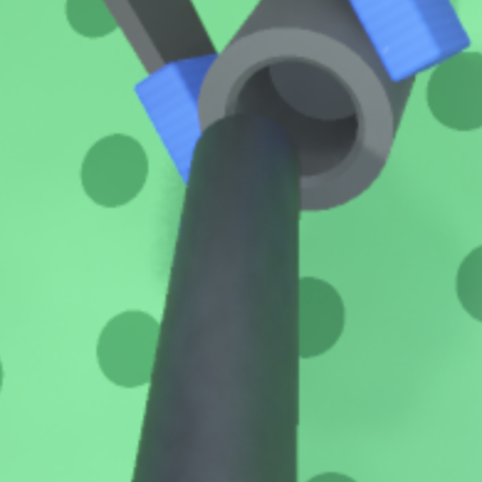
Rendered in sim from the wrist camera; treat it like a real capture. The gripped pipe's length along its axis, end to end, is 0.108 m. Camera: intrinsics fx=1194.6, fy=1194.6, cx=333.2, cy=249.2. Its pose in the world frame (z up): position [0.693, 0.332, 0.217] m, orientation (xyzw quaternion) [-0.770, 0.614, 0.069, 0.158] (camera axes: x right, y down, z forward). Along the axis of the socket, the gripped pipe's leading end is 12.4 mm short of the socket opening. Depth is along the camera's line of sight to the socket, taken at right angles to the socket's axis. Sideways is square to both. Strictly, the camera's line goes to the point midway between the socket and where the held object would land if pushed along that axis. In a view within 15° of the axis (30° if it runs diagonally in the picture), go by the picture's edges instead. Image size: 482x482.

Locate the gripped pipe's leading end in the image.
[245, 163]
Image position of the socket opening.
[294, 123]
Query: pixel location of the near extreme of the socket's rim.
[322, 73]
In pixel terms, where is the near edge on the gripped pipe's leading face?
[269, 118]
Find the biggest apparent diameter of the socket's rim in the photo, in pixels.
127 px
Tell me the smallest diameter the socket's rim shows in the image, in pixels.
112 px
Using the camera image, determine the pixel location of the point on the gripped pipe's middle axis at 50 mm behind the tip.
[223, 404]
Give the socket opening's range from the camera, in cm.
16.3 cm
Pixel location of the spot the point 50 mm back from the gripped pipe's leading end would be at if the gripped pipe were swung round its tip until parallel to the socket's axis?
[109, 401]
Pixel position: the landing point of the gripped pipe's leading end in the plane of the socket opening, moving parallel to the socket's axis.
[268, 123]
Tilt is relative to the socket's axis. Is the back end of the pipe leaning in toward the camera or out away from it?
toward
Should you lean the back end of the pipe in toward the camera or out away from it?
away
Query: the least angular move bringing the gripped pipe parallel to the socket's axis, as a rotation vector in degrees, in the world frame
[-10, 0, -7]
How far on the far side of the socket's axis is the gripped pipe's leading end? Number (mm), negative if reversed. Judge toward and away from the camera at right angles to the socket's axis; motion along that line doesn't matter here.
2
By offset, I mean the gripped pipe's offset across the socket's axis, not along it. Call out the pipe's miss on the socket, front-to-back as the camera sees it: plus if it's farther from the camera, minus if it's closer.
+2 mm
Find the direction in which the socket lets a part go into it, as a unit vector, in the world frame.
[0.60, 0.20, -0.77]
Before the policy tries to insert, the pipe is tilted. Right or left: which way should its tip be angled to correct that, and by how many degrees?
Right, 11 degrees
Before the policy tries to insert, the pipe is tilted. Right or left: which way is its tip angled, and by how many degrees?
Left, 11 degrees
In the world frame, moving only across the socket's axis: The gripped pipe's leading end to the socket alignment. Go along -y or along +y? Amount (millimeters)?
-y, 3 mm
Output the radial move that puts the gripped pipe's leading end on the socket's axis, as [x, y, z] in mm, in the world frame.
[0.7, -3.5, -0.4]
